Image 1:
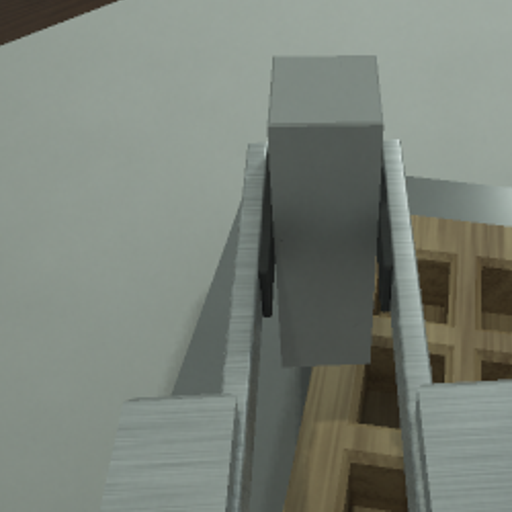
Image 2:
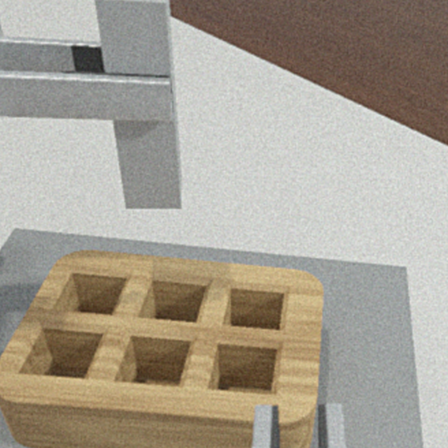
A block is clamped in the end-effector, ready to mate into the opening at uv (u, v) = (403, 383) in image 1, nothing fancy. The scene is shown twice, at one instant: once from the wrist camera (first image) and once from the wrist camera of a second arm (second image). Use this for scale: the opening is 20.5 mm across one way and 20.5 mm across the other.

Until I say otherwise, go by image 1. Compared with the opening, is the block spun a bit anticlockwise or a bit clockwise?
anticlockwise

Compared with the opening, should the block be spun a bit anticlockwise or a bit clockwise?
clockwise

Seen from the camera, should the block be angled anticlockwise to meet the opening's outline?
No

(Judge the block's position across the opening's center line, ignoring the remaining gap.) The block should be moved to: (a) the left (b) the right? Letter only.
b

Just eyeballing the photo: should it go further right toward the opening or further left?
It should go further right.

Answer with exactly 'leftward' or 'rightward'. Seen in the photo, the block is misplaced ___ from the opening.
leftward

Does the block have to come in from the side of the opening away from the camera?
No
